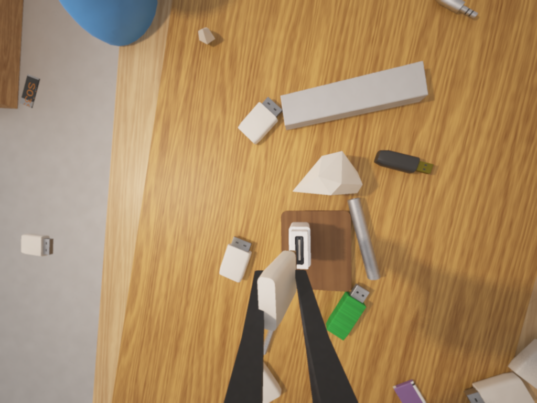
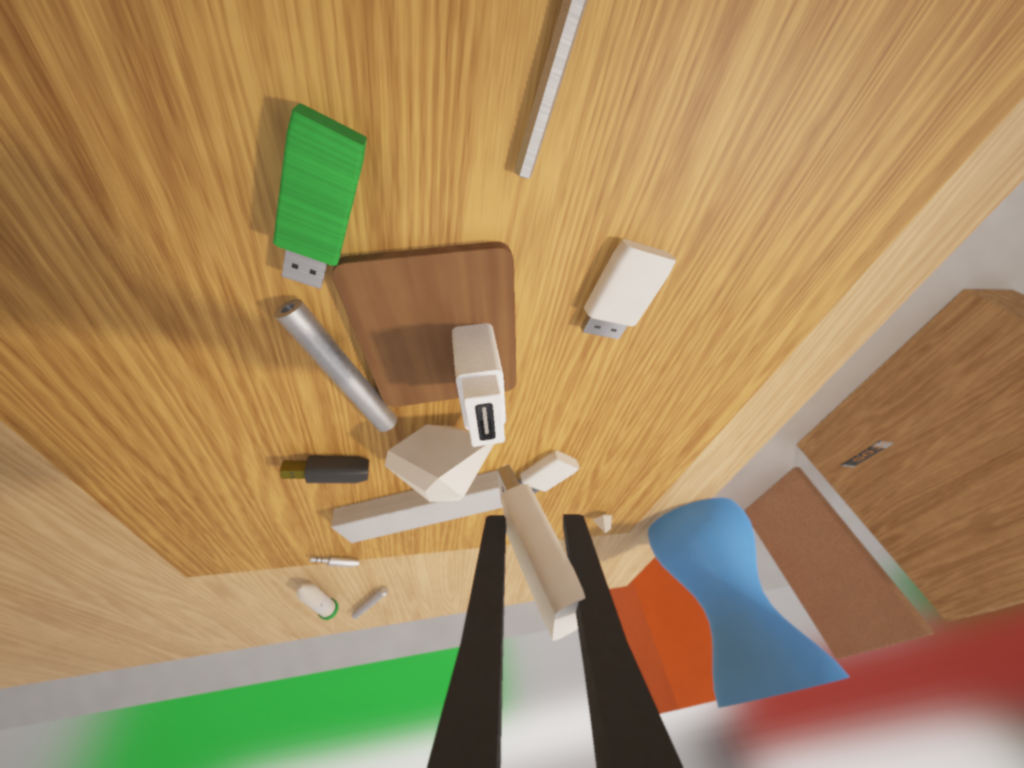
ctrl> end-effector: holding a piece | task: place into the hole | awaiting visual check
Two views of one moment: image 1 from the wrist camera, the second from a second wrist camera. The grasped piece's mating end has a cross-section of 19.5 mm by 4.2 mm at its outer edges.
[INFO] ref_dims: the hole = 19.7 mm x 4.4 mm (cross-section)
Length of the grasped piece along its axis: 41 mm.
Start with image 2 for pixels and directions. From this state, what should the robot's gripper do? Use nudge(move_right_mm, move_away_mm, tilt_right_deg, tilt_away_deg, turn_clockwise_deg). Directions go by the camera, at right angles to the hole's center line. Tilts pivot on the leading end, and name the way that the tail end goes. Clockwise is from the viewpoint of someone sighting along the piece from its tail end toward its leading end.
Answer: nudge(-3.1, 1.9, -13, 4, 0)
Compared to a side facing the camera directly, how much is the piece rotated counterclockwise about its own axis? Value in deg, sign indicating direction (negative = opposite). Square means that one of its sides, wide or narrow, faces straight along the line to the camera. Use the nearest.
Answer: -11
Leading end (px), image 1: (293, 265)
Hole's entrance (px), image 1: (299, 250)
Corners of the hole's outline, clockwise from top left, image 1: (296, 237), (302, 237), (302, 263), (296, 263)
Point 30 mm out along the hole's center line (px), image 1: (298, 263)
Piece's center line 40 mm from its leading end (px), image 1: (268, 302)
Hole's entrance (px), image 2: (485, 422)
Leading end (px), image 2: (504, 484)
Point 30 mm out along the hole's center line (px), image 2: (497, 497)
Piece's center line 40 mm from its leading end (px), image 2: (566, 615)
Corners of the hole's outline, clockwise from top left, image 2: (477, 406), (489, 404), (493, 437), (482, 439)
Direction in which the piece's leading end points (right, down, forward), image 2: [-0.39, -0.60, 0.70]
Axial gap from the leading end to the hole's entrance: 27.2 mm
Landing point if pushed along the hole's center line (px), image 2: (493, 418)
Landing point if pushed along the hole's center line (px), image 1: (295, 252)
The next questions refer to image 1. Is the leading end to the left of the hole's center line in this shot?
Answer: Yes
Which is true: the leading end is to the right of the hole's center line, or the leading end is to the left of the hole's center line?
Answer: Left
